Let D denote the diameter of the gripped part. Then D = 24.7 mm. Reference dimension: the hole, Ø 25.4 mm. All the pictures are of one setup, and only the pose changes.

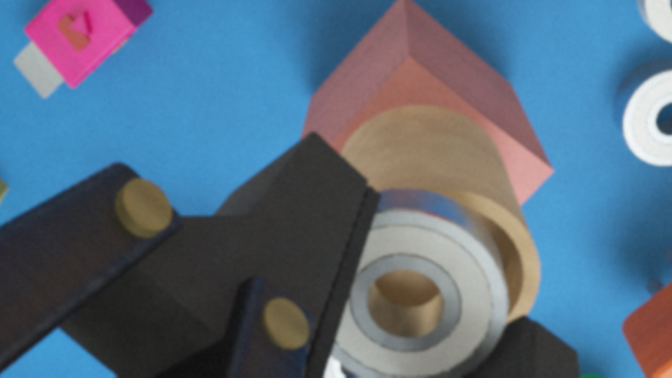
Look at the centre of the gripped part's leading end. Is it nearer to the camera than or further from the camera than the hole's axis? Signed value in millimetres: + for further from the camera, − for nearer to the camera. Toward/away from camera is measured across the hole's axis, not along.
-3.9
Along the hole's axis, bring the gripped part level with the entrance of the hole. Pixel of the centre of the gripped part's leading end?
(407, 259)
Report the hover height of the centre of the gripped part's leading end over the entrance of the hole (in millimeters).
4.1

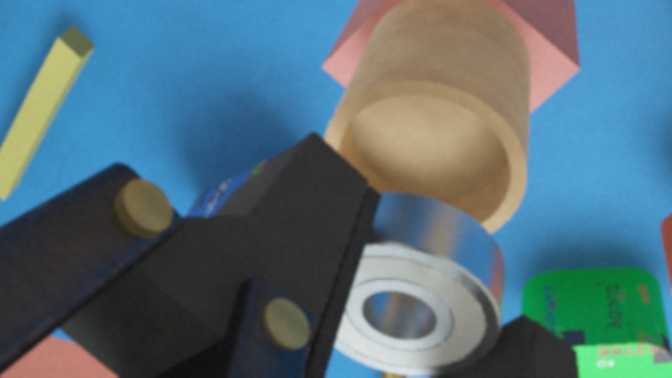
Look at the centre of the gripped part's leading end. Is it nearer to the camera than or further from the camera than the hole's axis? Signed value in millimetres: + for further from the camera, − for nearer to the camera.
4.2
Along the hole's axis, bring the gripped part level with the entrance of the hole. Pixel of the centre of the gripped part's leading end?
(426, 194)
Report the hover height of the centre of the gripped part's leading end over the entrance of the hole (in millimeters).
15.6

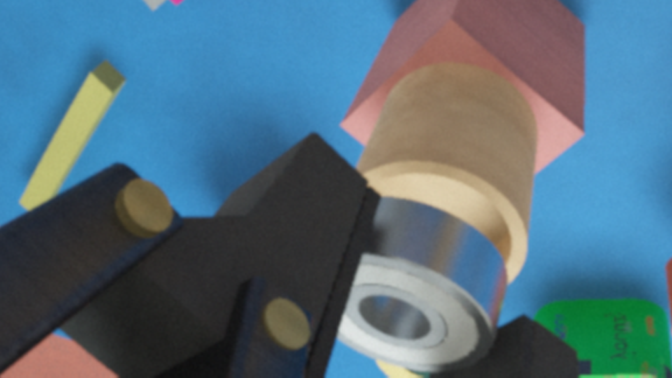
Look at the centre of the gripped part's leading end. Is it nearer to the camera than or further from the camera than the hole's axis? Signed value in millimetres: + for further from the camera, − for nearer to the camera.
-10.8
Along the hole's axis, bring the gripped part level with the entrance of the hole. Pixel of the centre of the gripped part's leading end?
(436, 184)
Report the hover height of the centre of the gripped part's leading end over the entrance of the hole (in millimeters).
17.2

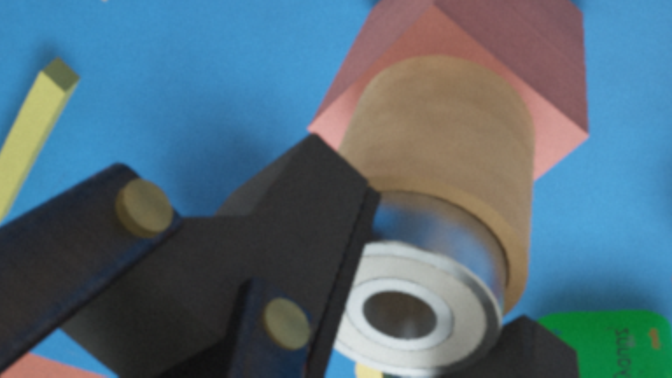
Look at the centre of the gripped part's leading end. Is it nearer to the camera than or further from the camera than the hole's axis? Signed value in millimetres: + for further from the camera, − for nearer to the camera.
0.0
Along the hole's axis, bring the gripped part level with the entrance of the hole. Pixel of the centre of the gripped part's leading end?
(411, 263)
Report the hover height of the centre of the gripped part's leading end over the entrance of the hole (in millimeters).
0.2
